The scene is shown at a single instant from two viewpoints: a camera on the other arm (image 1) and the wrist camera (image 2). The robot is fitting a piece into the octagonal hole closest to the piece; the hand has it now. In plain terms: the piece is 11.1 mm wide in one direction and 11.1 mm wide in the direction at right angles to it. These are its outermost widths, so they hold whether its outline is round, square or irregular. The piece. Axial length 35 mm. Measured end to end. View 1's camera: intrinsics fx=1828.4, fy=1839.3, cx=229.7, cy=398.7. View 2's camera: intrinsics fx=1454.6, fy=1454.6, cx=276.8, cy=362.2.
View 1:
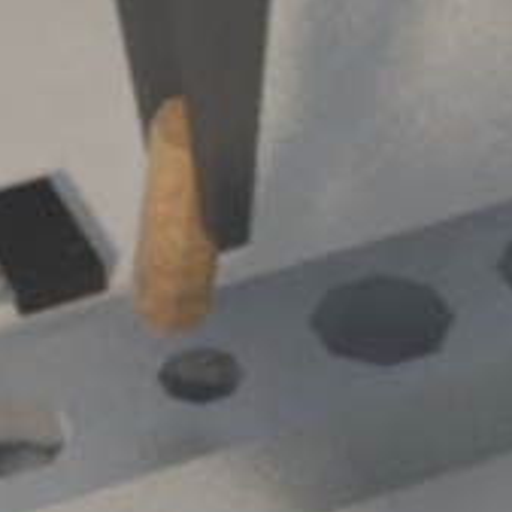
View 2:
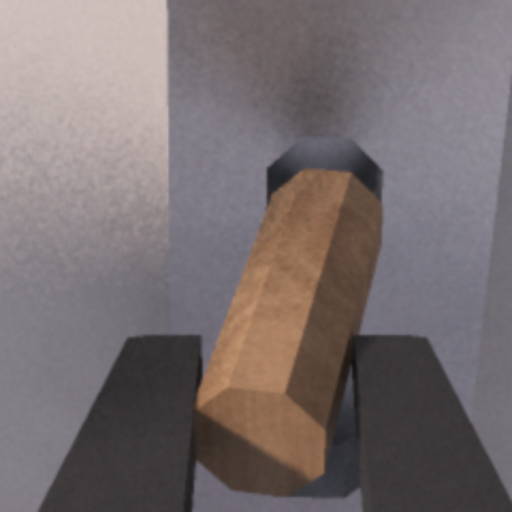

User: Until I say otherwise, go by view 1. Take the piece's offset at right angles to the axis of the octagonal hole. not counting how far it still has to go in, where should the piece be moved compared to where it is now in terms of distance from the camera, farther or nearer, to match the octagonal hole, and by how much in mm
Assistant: farther, 1.6 mm
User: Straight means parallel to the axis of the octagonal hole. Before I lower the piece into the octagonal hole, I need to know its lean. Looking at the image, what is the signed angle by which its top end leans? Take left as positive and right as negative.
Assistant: -10°
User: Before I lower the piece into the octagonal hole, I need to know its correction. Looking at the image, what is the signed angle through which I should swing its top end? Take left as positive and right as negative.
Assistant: 10°
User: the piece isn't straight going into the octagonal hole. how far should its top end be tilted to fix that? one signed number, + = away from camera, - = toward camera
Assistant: +8°
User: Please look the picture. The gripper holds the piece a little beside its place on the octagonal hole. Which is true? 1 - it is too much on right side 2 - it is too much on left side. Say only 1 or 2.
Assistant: 2
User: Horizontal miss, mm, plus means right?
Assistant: -3.8 mm
